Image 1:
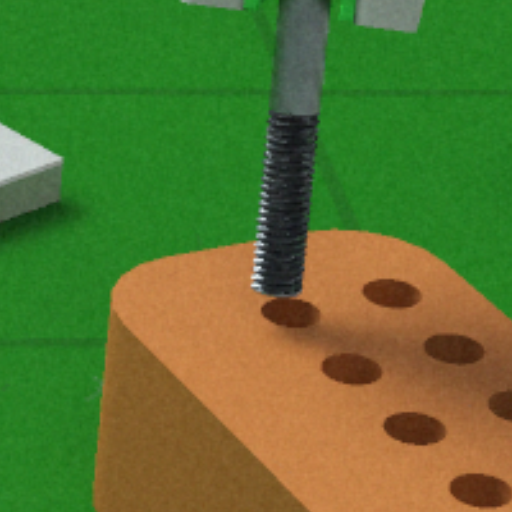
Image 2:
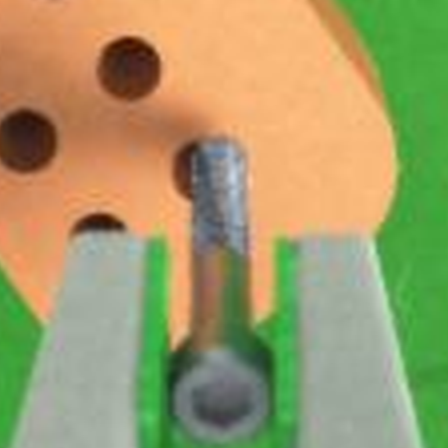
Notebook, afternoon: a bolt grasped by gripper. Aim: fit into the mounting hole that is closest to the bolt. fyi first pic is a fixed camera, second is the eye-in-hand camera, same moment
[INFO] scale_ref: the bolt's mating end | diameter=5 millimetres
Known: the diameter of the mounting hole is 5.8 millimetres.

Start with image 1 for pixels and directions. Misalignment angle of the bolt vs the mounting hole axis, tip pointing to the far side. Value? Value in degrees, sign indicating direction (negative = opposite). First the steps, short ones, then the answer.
If it were straight, the bolt would be seen about 61° from end-on
It's seen about 73° from end-on
Its tail end leans 73 - 61 = 12° to the far side, so its tip points to the near side
Answer: -12
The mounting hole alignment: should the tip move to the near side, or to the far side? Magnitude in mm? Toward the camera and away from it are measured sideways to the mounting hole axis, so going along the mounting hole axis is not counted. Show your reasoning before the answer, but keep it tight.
Image 1: tip at [276, 290], mounting hole at [291, 312]
Image 2: tip at [220, 159], mounting hole at [203, 172]
Let g be the gap along the axis, d the offset away from image 1's camera, and s the offset to the right in image 1
s ≈ -1.6 mm
In image 1 it looks 1.9 mm out along the axis: 0.88 g + 0.48 d = 1.9
In image 2 it looks -1.2 mm out along the axis: 0.3 g + 0.94 d + 0.12 s = -1.2
Solving: g = 3.3 mm, d = -2.1 mm
Answer: 2.1 mm to the far side
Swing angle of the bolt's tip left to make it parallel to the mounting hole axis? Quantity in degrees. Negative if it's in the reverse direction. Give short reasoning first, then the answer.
Tip at [276, 290]
20 mm back along its center line: [296, 85]
If it were straight, that would be at [298, 100]
The difference has a component of 3.3 px left
At about 10.85 px/mm, that's 3.3 / 10.85 = 0.3 mm
Its tail end leans asin(0.3 / 20) = 1° that way, so its tip points right
Answer: 1
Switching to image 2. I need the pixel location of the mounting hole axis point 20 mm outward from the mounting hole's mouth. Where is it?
[195, 253]
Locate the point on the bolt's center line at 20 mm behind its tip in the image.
[221, 292]
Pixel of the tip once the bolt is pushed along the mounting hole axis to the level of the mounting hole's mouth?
[220, 147]
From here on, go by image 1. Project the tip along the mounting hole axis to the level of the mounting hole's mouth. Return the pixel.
[272, 321]
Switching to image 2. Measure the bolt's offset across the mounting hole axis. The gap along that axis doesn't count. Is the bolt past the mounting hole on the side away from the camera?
No
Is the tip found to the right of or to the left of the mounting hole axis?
Right
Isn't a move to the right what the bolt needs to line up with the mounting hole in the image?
No
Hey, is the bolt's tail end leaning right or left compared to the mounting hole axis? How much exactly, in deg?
2° right
